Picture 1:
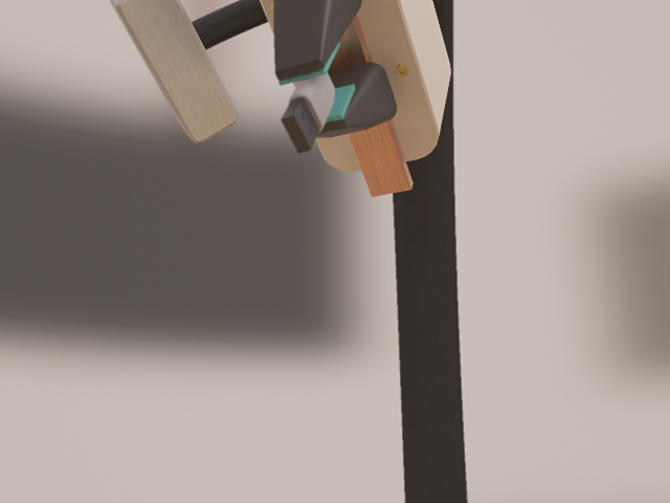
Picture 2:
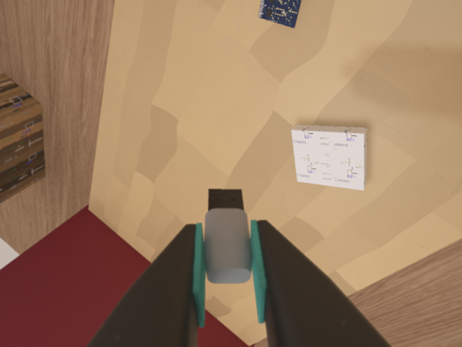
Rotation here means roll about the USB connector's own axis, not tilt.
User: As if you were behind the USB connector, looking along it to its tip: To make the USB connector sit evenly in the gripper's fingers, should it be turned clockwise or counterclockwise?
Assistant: Counterclockwise
